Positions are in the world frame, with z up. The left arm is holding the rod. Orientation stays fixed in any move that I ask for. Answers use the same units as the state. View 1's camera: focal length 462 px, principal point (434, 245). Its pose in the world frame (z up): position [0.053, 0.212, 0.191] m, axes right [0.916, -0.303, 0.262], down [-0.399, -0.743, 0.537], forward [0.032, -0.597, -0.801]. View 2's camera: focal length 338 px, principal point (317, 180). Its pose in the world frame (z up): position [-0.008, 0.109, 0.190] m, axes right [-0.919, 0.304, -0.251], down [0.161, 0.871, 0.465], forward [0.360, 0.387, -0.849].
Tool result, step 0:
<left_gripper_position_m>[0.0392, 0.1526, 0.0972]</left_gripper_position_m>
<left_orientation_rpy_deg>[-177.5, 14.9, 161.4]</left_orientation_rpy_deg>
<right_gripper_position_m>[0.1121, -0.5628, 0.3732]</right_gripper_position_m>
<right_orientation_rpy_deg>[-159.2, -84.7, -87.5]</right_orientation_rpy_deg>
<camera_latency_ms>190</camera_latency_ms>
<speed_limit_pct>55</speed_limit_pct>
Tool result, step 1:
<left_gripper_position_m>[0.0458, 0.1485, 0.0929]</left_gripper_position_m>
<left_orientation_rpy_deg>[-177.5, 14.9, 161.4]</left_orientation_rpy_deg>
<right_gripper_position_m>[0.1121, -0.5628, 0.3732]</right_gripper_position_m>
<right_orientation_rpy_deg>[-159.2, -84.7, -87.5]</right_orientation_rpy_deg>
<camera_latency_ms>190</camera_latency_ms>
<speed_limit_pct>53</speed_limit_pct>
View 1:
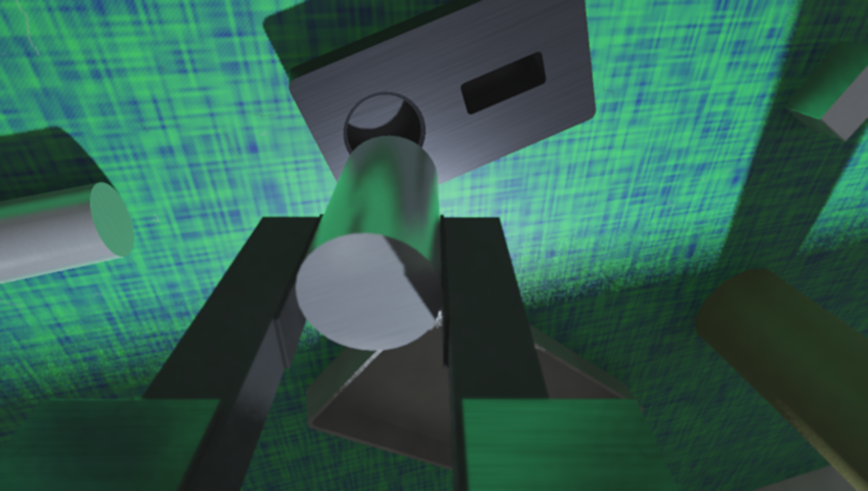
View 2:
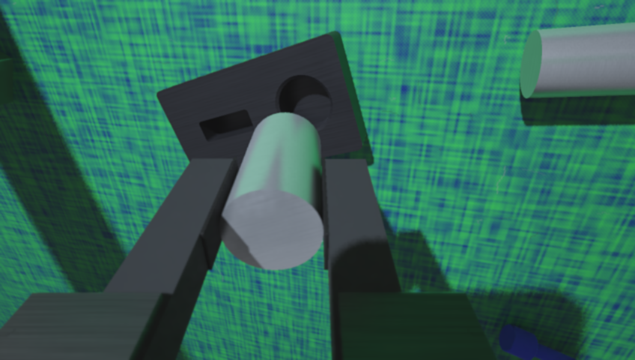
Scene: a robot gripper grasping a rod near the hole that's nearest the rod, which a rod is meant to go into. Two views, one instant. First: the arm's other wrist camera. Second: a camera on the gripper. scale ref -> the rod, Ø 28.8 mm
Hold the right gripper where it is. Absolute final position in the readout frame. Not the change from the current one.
[0.1121, -0.5628, 0.3732]
